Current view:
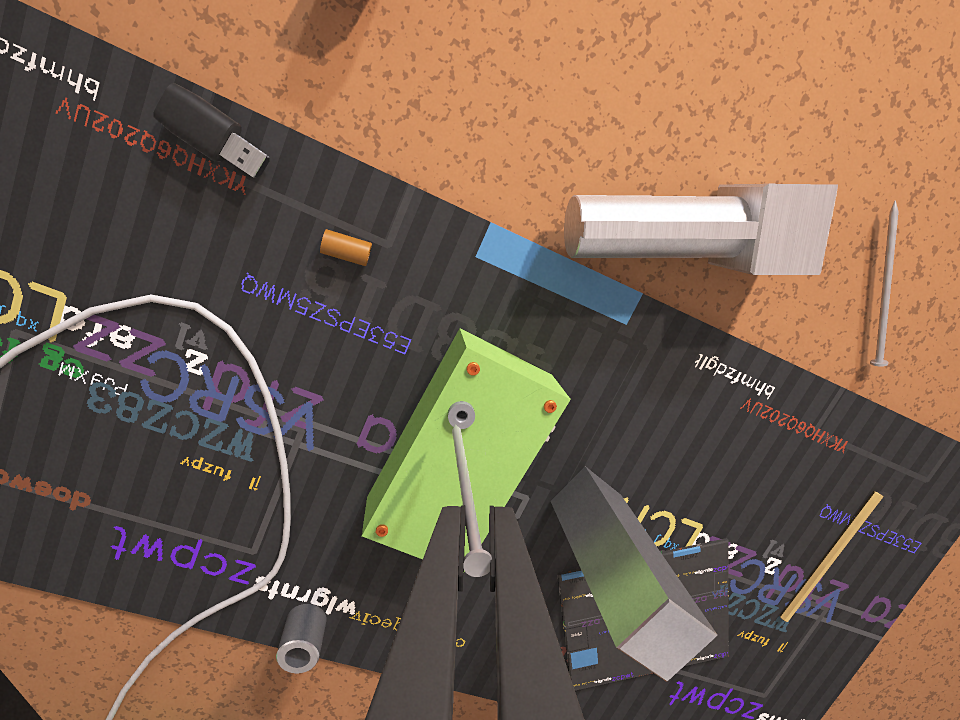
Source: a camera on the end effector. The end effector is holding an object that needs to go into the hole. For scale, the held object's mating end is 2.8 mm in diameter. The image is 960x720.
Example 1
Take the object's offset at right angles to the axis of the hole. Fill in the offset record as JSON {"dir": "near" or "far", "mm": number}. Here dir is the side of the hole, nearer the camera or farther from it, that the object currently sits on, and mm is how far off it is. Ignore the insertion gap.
{"dir": "near", "mm": 1.7}
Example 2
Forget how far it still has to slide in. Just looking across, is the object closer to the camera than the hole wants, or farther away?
closer
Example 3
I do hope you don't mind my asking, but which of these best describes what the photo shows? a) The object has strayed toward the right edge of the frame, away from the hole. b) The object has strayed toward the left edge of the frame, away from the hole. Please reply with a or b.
b
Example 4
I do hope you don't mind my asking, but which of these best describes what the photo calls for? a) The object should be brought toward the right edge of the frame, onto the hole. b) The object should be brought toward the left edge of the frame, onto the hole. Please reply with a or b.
a
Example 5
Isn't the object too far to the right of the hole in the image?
No
